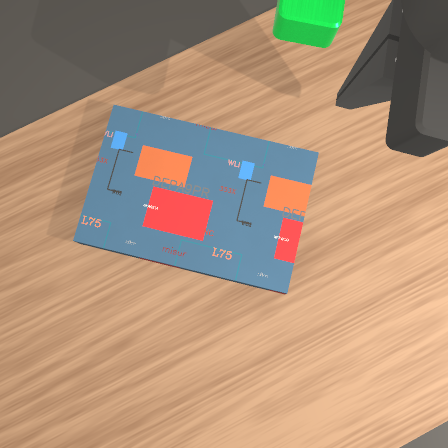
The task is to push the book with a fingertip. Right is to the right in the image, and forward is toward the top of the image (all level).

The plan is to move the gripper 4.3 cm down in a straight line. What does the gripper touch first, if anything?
The table
